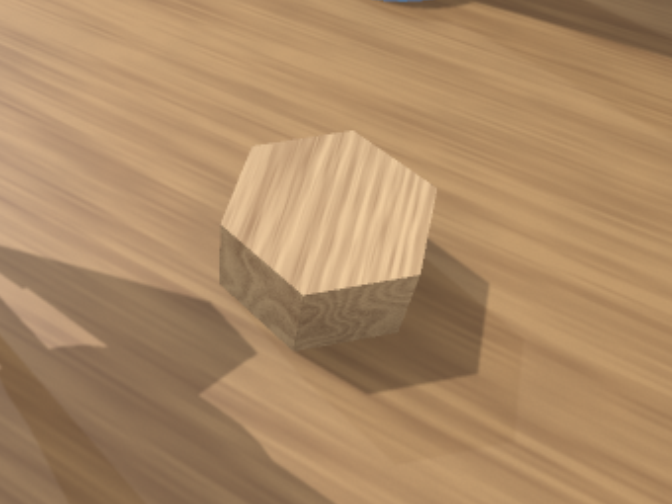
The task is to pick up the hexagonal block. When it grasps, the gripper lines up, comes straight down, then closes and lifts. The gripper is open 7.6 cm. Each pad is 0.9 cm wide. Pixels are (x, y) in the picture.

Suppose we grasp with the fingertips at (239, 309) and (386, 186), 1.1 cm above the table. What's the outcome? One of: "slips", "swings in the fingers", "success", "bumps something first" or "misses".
success
